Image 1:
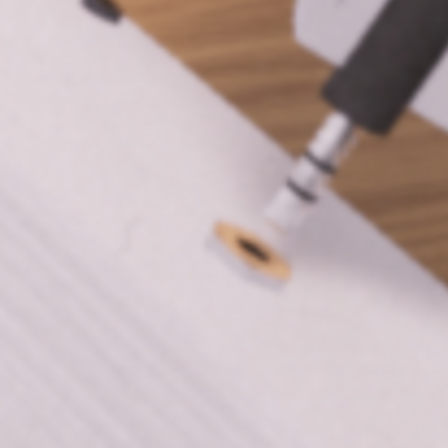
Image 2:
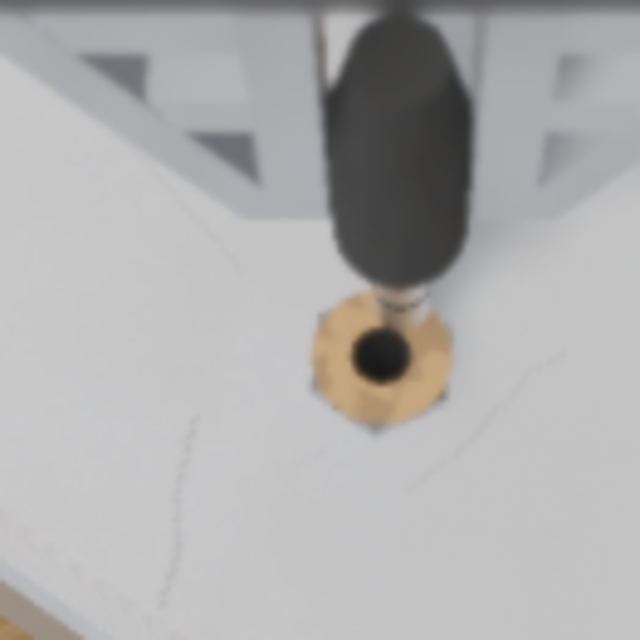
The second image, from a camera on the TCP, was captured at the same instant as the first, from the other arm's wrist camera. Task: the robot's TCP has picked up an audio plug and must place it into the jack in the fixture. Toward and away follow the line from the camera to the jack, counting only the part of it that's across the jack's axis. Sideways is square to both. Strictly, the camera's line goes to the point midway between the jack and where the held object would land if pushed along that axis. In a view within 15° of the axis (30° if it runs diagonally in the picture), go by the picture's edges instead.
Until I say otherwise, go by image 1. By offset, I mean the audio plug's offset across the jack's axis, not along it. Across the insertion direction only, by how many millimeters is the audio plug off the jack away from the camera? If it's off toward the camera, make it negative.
+3 mm

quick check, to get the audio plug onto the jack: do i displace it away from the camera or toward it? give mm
toward the camera, 3 mm

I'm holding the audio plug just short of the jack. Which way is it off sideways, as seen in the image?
Right.

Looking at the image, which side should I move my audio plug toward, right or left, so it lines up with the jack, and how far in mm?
Left, 1 mm
